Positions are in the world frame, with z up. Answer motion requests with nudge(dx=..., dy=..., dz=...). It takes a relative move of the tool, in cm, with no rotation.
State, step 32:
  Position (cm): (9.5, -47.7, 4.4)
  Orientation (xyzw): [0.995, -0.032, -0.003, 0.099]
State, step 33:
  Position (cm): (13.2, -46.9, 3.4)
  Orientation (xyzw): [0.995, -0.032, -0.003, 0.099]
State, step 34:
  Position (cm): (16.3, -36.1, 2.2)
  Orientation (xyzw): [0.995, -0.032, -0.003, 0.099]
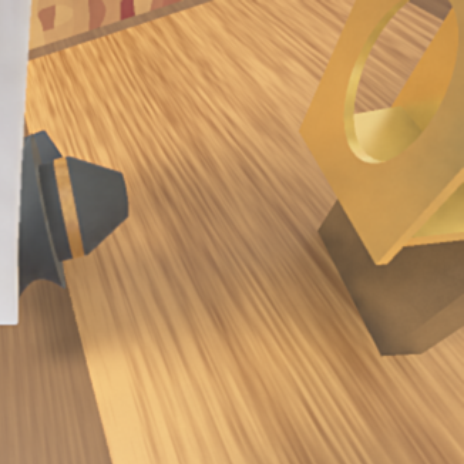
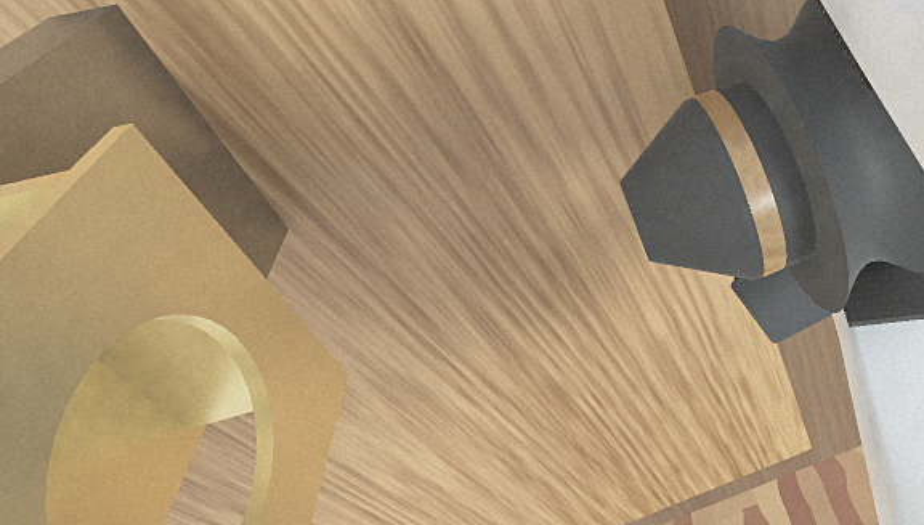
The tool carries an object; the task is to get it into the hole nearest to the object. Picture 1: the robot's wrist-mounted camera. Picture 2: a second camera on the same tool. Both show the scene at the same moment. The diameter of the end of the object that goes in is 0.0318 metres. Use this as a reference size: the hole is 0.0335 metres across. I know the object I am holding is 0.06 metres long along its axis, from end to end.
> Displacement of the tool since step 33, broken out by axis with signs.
(3.1, 10.8, -1.2)
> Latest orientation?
[0.995, -0.032, -0.003, 0.099]
